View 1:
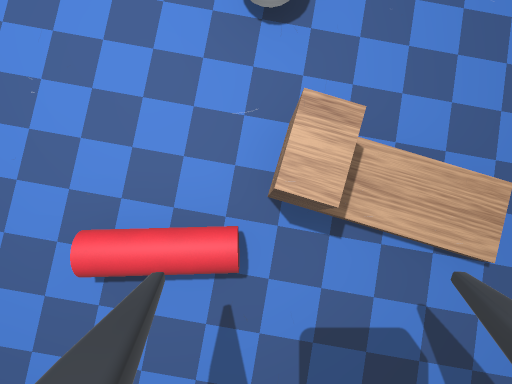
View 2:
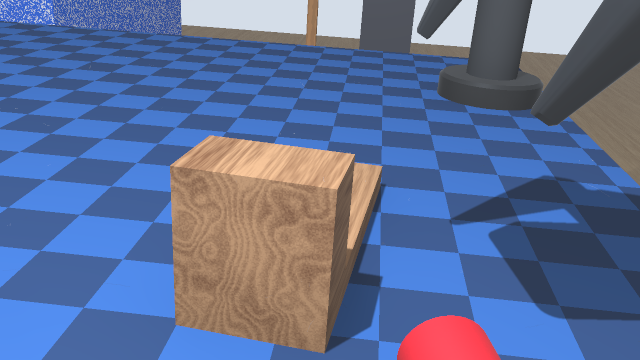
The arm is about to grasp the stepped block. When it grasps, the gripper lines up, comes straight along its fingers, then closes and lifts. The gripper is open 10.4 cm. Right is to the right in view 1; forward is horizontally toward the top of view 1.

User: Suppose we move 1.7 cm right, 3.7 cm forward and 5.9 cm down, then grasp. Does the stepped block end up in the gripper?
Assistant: Yes

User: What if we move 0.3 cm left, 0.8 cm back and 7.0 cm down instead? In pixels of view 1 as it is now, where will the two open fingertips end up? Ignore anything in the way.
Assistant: (190, 268) and (371, 268)

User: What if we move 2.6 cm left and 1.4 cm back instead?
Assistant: (89, 318) and (381, 317)

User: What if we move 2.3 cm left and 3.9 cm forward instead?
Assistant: (105, 167) and (386, 168)

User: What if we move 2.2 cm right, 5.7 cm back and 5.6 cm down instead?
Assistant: (232, 368) and (431, 367)
